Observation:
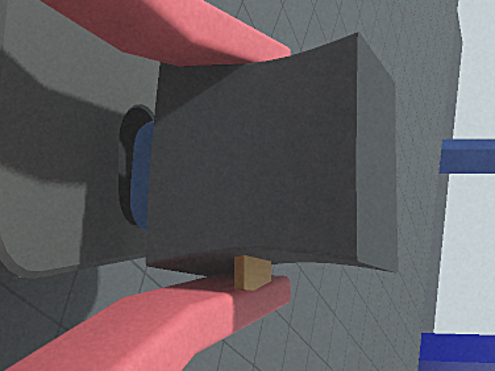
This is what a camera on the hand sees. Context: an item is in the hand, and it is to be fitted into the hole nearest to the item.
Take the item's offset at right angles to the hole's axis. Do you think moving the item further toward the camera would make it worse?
Yes
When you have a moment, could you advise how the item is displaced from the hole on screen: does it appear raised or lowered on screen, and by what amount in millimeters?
Lowered, 2 mm
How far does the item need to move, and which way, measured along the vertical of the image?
2 mm toward the top
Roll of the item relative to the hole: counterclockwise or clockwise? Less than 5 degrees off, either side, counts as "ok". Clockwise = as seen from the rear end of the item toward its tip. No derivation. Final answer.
Clockwise
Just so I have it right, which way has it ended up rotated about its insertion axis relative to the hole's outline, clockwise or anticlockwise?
Clockwise
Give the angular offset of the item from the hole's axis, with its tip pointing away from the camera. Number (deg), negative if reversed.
0
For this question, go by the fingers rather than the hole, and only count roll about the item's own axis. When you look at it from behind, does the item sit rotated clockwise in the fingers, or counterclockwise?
clockwise
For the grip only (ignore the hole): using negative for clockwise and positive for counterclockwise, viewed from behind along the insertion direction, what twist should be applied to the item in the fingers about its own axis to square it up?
12°
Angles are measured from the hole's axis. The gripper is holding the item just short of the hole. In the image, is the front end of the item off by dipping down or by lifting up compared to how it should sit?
down
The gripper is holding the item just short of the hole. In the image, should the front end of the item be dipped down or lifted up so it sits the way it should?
up
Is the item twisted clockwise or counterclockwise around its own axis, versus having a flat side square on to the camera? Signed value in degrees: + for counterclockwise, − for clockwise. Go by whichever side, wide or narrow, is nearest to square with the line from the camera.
-15
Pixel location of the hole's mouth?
[140, 166]
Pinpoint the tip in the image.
[147, 177]
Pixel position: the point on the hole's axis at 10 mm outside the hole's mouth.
[189, 166]
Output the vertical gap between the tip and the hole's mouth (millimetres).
6
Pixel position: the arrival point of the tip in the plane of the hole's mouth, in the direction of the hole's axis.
[116, 177]
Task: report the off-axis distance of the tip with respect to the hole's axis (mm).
7
